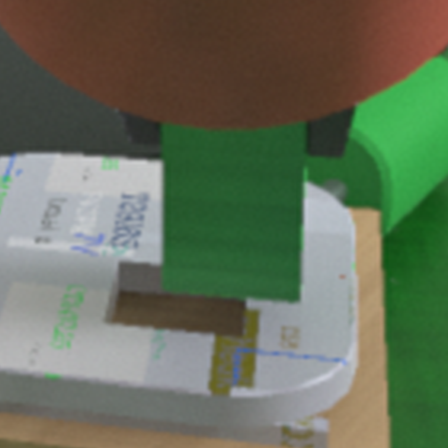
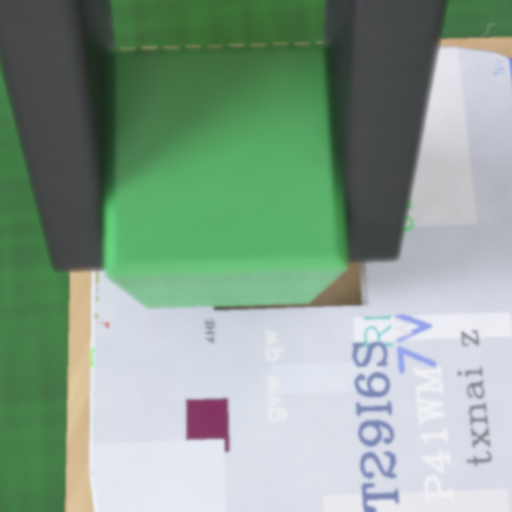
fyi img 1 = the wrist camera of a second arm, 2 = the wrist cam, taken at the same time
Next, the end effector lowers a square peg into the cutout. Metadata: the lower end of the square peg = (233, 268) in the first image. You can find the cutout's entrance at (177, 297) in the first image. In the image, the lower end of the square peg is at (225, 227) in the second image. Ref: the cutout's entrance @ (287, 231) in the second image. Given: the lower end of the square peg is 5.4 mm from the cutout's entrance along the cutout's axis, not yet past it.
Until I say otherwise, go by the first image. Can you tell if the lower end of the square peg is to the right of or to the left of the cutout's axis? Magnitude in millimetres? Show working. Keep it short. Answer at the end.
Tip at (233, 268), cutout at (177, 297)
Gap along the axis ≈ 5.4 mm
Pushed straight in, it lands at (233, 302)
Its miss has a component of 55.5 px to the right
Scale that way ≈ 7.17 px/mm
Offset = 55.5 / 7.17 = 7.7 mm
Answer: right, 7.7 mm
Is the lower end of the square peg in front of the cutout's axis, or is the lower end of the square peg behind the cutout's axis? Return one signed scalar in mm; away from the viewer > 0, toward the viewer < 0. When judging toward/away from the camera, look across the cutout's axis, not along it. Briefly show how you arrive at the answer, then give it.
Tip at (233, 268), cutout at (177, 297)
Gap along the axis ≈ 5.4 mm
Pushed straight in, it lands at (233, 302)
Its miss has a component of 1.1 px toward the viewer
Scale that way ≈ 3.43 px/mm
Offset = 1.1 / 3.43 = 0.3 mm
Answer: -0.3
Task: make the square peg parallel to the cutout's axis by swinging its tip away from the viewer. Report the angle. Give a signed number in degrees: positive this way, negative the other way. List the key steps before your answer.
If it were straight, the square peg would be seen about 62° from end-on
It's seen about 62° from end-on
Its top leans 62 - 62 = 0°
Answer: 0
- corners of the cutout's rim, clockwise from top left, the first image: (118, 260), (249, 272), (242, 337), (103, 323)
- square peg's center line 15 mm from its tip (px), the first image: (235, 173)
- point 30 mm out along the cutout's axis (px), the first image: (178, 106)
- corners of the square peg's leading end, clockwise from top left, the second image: (154, 161), (292, 156), (300, 296), (155, 301)
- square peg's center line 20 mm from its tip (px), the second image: (224, 193)
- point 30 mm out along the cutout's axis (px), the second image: (308, 179)
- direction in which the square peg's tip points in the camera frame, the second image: [-0.01, 0.27, 0.96]
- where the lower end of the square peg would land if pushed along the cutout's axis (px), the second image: (225, 234)
